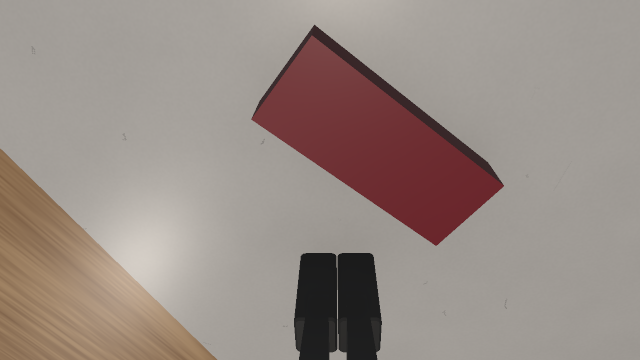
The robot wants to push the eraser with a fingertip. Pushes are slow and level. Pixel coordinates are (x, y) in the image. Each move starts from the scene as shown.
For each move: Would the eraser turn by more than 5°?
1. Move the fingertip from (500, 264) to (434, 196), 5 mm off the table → No
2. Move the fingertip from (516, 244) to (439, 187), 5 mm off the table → No
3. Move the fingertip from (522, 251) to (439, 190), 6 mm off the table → No
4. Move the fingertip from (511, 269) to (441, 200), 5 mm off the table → No
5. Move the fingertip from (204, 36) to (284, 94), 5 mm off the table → No
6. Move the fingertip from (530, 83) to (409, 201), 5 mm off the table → Yes
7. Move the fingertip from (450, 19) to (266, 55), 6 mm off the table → Yes
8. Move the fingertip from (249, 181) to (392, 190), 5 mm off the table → Yes
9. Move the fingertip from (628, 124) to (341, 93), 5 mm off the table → Yes
